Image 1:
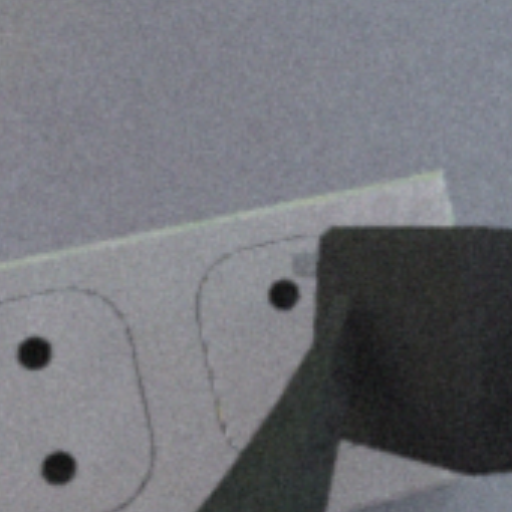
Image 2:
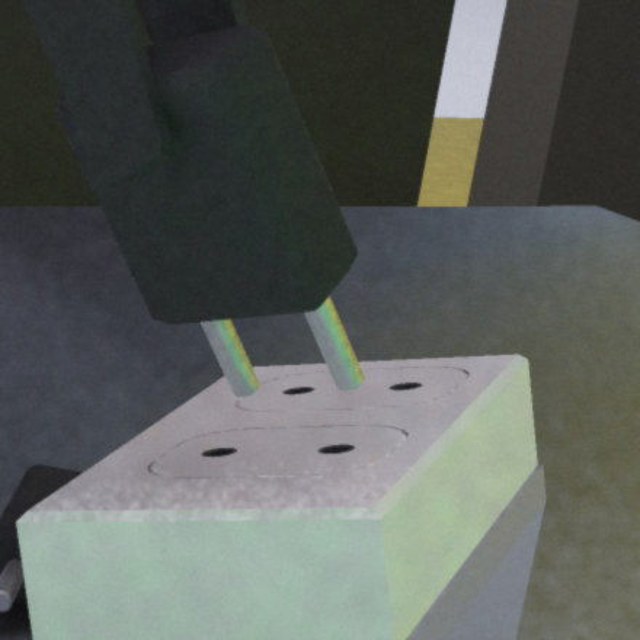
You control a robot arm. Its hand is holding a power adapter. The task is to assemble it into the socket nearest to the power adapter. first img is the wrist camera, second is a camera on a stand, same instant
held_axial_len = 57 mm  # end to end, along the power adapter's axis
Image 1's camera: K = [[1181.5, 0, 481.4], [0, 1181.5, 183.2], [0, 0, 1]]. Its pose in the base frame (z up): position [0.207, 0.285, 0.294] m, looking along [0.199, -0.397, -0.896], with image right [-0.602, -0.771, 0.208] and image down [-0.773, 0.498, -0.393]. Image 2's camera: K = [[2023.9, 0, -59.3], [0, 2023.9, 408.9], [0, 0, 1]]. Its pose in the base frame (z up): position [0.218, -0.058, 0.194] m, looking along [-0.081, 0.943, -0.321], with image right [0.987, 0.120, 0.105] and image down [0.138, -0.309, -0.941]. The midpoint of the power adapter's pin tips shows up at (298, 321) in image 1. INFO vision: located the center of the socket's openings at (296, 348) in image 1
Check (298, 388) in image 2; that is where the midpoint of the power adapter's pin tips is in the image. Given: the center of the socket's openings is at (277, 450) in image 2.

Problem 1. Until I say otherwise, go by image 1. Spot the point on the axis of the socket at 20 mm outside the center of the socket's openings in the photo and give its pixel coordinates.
(313, 349)
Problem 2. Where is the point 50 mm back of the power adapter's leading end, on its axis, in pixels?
(483, 346)
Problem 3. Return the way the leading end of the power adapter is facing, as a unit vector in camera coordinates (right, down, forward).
[-0.61, 0.02, 0.79]
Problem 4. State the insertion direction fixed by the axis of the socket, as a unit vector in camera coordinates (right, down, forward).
[-0.28, 0.13, 0.95]
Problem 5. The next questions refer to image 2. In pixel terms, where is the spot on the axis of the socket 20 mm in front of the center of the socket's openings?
(262, 325)
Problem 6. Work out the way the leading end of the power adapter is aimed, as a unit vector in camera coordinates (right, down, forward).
[0.43, 0.81, 0.39]
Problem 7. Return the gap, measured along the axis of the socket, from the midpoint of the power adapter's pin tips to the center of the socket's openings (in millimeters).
10 mm
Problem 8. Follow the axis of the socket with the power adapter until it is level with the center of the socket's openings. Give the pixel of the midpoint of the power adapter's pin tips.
(305, 450)
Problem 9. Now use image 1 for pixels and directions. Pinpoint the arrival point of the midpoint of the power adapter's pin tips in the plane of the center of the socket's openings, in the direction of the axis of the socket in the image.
(290, 322)
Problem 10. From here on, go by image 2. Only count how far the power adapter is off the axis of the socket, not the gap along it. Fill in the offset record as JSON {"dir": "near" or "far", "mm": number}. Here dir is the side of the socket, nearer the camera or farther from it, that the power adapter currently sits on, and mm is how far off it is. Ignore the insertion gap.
{"dir": "near", "mm": 2}
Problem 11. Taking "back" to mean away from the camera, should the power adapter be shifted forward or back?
back
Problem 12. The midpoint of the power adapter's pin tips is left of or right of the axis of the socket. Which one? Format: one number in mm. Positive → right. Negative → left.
4
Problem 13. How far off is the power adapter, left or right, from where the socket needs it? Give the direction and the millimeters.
4 mm right
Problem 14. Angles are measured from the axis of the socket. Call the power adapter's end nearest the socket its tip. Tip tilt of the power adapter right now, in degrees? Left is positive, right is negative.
-15°
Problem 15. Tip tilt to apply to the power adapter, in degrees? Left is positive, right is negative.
+15°
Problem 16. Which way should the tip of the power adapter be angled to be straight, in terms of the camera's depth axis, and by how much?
Toward the camera, 16°
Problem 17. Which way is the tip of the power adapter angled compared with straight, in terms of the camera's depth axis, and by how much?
Away from the camera, 16°
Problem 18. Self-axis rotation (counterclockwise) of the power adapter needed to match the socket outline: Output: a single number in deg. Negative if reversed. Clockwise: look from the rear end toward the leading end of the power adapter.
14
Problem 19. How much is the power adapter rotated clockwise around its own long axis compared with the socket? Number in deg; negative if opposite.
14
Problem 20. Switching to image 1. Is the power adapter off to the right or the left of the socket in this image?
The left
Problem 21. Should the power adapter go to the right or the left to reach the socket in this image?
The right
